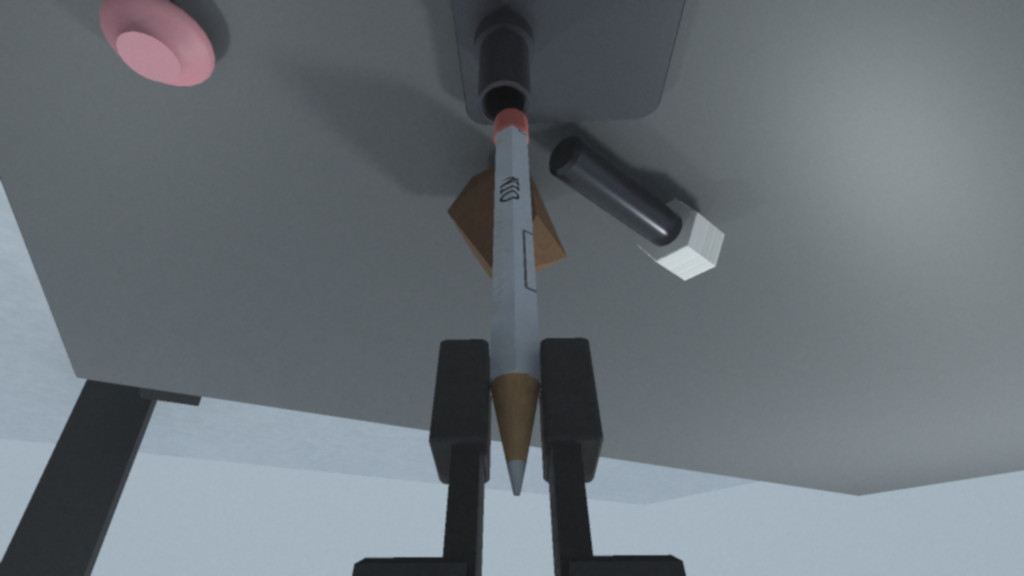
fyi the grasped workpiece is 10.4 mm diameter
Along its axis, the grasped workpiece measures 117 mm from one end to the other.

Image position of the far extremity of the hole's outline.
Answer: (504, 121)
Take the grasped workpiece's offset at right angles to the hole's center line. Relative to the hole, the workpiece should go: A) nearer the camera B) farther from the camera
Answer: A
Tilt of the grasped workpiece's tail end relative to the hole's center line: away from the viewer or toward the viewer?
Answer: Toward
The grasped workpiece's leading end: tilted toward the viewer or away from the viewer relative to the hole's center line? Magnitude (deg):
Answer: Away, 12°
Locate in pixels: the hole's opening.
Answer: (504, 105)
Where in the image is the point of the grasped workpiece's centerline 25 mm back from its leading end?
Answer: (511, 165)
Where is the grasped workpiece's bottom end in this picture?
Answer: (511, 122)
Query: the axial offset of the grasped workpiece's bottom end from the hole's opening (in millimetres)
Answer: 2.2 mm
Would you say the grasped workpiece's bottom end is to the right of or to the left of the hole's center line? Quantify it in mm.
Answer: Right, 2.0 mm
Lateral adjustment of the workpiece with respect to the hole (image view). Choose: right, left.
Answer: Left
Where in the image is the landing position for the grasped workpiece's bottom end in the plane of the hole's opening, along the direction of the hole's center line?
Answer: (510, 118)
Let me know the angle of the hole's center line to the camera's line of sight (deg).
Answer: 38°
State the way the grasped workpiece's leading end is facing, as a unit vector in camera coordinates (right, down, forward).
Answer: [0.00, -0.71, 0.70]
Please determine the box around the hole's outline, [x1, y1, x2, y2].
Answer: [484, 87, 524, 121]
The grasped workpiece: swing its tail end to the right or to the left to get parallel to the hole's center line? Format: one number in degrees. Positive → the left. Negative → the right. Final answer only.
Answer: 0
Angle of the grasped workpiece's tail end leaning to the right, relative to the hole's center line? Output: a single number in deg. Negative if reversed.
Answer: 0
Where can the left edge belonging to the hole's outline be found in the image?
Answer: (484, 105)
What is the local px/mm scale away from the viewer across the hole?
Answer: 2.7
